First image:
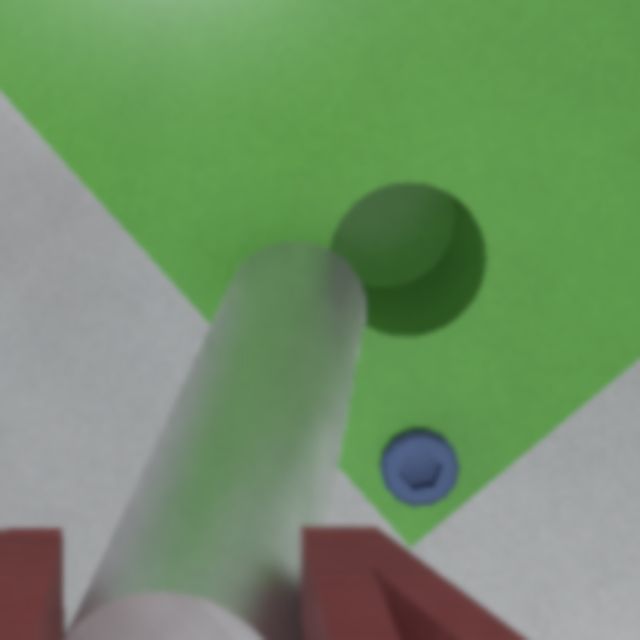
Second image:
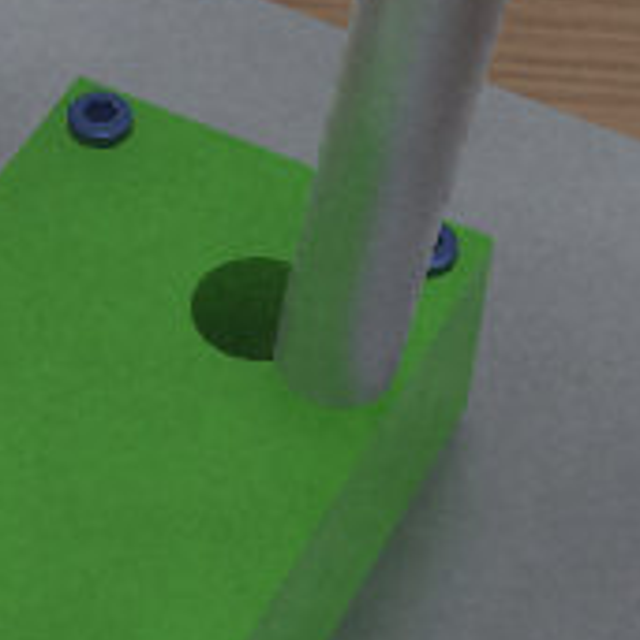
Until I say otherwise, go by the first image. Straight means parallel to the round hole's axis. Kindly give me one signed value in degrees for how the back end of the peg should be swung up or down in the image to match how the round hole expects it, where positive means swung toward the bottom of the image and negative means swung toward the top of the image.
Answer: -2°

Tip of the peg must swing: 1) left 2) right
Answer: 1

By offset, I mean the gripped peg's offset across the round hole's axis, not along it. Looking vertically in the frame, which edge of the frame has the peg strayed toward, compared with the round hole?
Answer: The bottom edge

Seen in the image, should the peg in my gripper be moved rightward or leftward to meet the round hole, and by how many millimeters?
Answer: Rightward, 9.7 mm
